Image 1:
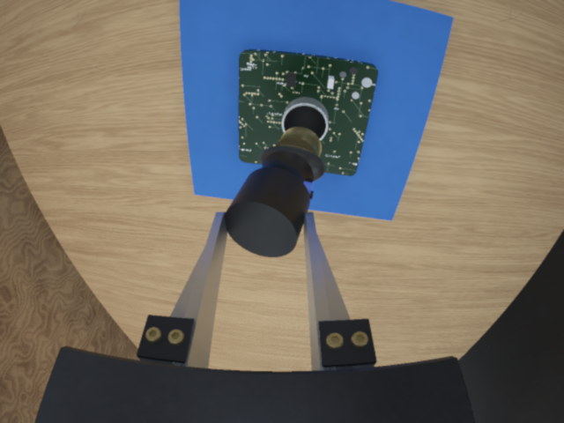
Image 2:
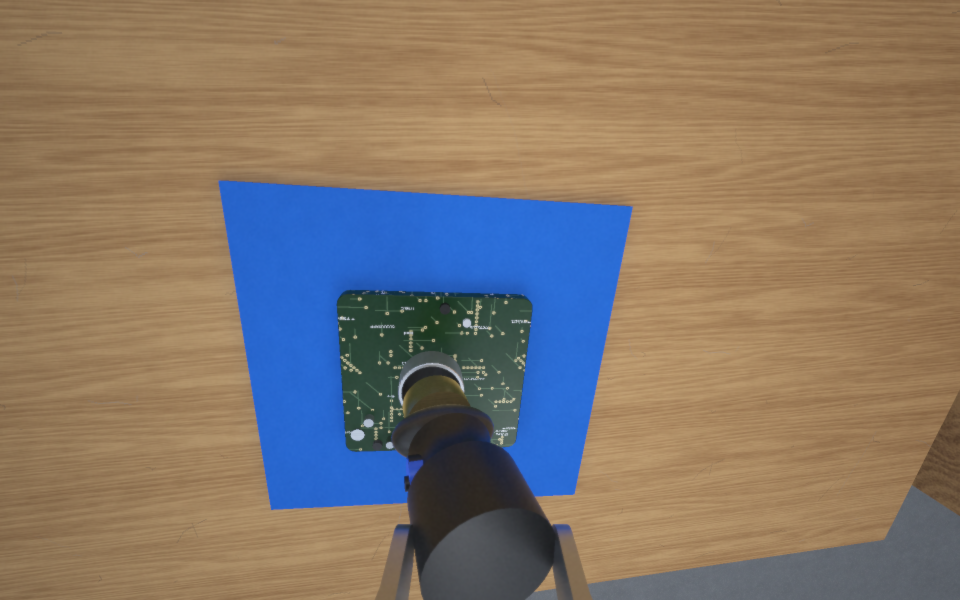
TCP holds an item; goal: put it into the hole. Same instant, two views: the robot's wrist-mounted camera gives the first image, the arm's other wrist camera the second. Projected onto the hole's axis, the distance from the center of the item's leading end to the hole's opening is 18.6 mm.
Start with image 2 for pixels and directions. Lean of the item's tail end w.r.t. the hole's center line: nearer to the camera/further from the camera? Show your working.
Tip at [433, 402]
50 mm back along its center line: [459, 474]
If it were straight, that would be at [436, 483]
The difference has a component of 5.4 px nearer to the camera
At about 2.22 px/mm, that's 5.4 / 2.22 = 2.4 mm
Its tail end leans asin(2.4 / 50) = 3° that way, so its tip points further from the camera
So: nearer
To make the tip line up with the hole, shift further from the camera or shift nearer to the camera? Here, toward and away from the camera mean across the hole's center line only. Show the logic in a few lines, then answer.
Image 2: tip at [433, 402], hole at [431, 392]
Image 1: tip at [301, 144], hole at [304, 125]
Let g be the gap along the axis, d the offset away from image 2's camera, and s the offset to the right in image 2
s ≈ 0.8 mm
In image 2 it looks 4.4 mm out along the axis: 0.54 g + 0.84 d = 4.4
In image 1 it looks 13.8 mm out along the axis: 0.41 g - 0.91 d + 0.07 s = 13.8
Solving: g = 18.6 mm, d = -6.7 mm
So: further
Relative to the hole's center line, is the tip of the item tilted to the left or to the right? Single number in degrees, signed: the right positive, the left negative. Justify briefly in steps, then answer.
Tip at [433, 402]
50 mm back along its center line: [459, 474]
If it were straight, that would be at [436, 483]
The difference has a component of 23.3 px to the right
At about 2.85 px/mm, that's 23.3 / 2.85 = 8.2 mm
Its tail end leans asin(8.2 / 50) = 9° that way, so its tip points to the left
So: -9
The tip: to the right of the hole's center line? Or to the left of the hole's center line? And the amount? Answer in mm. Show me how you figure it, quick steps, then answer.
Tip at [433, 402], hole at [431, 392]
Gap along the axis ≈ 18.6 mm
Pushed straight in, it lands at [432, 381]
Its miss has a component of 1.6 px to the right
Scale that way ≈ 1.93 px/mm
Offset = 1.6 / 1.93 = 0.8 mm
So: 0.8 mm right
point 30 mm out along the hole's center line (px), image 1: [301, 144]
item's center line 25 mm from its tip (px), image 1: [292, 163]
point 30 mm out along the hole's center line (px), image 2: [432, 429]
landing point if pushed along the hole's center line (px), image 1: [303, 133]
